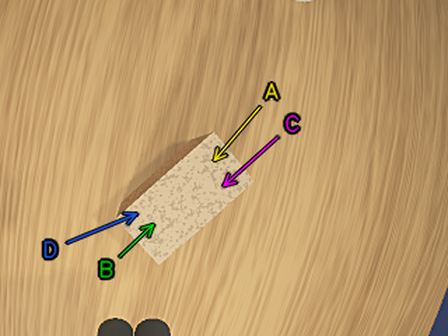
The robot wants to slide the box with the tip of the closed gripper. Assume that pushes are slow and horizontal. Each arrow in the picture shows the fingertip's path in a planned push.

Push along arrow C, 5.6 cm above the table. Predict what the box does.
It slides, and turns clockwise by about 10° (seen from above).
